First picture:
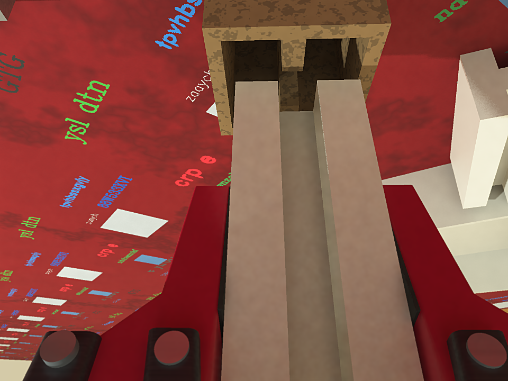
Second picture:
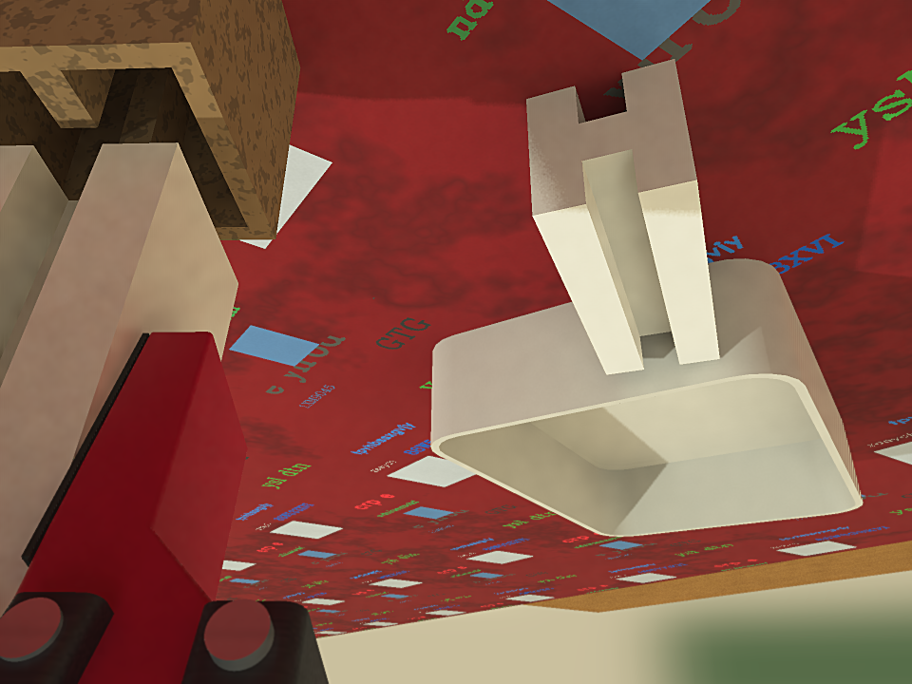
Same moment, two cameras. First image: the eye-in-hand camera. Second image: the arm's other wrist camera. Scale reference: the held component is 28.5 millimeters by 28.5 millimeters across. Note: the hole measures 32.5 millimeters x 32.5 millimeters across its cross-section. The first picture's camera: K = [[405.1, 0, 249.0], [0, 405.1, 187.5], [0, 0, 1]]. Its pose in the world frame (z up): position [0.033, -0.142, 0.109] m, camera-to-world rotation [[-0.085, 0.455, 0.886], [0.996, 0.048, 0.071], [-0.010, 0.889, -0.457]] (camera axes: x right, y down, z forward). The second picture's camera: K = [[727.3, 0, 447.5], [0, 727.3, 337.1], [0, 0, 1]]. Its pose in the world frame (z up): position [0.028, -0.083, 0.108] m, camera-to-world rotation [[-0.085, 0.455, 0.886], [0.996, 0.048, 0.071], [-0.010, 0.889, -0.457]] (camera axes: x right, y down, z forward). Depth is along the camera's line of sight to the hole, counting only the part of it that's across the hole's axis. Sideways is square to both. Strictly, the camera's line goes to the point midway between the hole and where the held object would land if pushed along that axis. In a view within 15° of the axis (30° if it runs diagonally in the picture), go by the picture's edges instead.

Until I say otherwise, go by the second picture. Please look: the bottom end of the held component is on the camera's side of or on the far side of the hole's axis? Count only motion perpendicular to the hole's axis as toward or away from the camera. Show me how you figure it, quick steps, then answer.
The second picture: tip at (113, 222), hole at (101, 160)
The first picture: tip at (294, 123), hole at (290, 89)
Let g be the gap along the axis, d the offset away from the second picture's camera, and s the offset to the right in the second picture
s ≈ 3.6 mm
In the second picture it looks 7.9 mm out along the axis: 0.81 g + 0.59 d - 0.01 s = 7.9
In the first picture it looks 0.4 mm across the axis (right is positive): -0.61 d + 0.79 s = 0.4
Solving: g = 6.9 mm, d = 4.0 mm
Answer: far side

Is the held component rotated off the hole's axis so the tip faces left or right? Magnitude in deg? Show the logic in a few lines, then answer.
Tip at (113, 222)
30 mm back along its center line: (45, 405)
If it were straight, that would be at (61, 418)
The difference has a component of 18.5 px left
At about 9.13 px/mm, that's 18.5 / 9.13 = 2.0 mm
Its tail end leans asin(2.0 / 30) = 4° that way, so its tip points right
Answer: 4° right

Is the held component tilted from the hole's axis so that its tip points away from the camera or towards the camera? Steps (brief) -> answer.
If it were straight, the held component would be seen about 58° from end-on
It's seen about 52° from end-on
Its tail end leans 58 - 52 = 6° towards the camera, so its tip points away from the camera
Answer: away

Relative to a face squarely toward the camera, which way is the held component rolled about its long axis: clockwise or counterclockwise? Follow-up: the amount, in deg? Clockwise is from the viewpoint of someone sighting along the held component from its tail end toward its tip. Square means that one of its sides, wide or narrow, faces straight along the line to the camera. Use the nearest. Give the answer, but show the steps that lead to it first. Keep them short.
Across its tip, its midline runs from (16, 223) to (211, 221)
Square to the camera, that would run from (3, 182) to (211, 258)
So it's rolled about 34° counterclockwise
Answer: 34° counterclockwise
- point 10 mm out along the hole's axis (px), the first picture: (292, 121)
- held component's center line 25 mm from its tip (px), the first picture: (299, 206)
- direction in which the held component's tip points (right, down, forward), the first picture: [0.01, -0.82, 0.57]
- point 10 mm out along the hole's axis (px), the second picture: (85, 218)
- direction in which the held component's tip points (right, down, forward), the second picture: [0.01, -0.82, 0.57]
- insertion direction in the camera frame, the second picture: [0.01, -0.89, 0.46]
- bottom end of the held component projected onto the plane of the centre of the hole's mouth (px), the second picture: (123, 184)
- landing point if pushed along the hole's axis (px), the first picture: (292, 103)

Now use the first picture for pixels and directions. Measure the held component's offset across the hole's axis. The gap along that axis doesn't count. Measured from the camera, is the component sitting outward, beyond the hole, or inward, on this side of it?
Outward

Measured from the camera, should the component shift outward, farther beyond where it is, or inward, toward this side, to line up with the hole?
Inward
